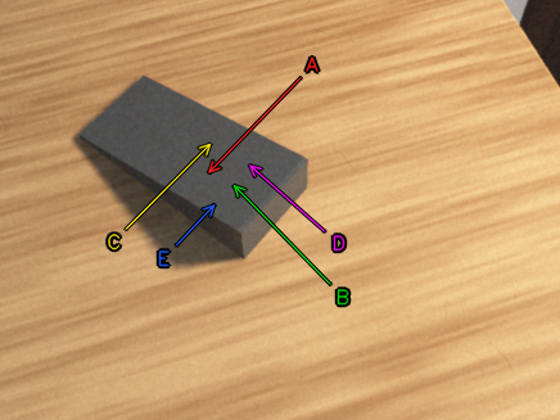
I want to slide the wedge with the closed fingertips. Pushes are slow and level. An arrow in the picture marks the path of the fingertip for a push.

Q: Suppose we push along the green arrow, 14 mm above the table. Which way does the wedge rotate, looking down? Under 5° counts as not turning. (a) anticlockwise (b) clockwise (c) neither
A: c
